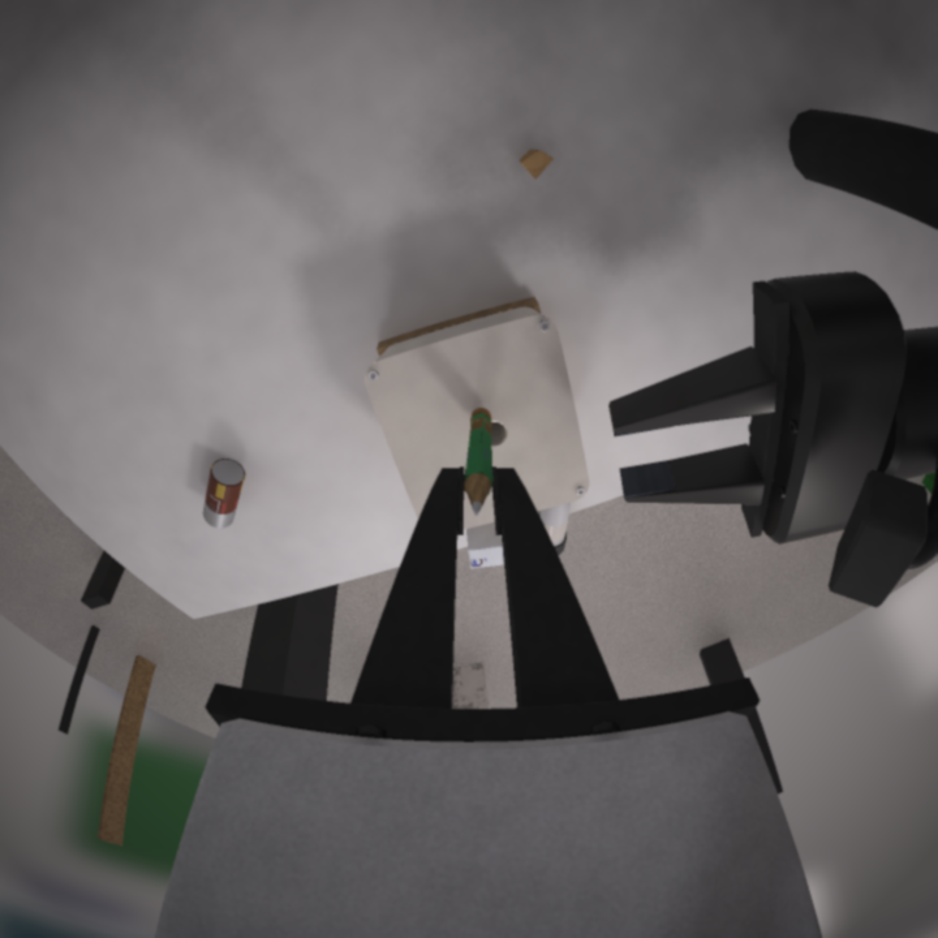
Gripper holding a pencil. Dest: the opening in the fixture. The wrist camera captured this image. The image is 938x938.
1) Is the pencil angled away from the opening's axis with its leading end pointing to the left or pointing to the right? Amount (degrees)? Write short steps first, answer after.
Leading end at (481, 417)
50 mm back along its center line: (479, 458)
If it were straight, that would be at (484, 464)
The difference has a component of 5.0 px to the left
At about 2.88 px/mm, that's 5.0 / 2.88 = 1.7 mm
Its rear end leans asin(1.7 / 50) = 2° that way, so its leading end points to the right
Answer: right, 2°
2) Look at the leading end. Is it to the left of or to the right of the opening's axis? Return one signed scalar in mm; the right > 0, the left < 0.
-5.2
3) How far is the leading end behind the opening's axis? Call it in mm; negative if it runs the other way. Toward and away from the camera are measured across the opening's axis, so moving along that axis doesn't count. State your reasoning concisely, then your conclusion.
Leading end at (481, 417), opening at (494, 433)
Gap along the axis ≈ 2.8 mm
Pushed straight in, it lands at (480, 415)
Its miss has a component of 20.0 px toward the viewer
Scale that way ≈ 2.03 px/mm
Offset = 20.0 / 2.03 = 9.9 mm
Answer: -9.9
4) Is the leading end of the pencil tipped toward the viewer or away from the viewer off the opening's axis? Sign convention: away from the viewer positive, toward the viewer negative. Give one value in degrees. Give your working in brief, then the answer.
If it were straight, the pencil would be seen about 19° from end-on
It's seen about 17° from end-on
Its rear end leans 19 - 17 = 2° toward the viewer, so its leading end points away from the viewer
Answer: 2
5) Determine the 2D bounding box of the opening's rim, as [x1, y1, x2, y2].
[482, 422, 506, 444]
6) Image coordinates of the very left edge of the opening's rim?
(482, 435)
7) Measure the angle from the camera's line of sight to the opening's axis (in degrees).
21°
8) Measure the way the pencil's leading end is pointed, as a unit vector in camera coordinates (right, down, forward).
[0.04, -0.40, 0.92]
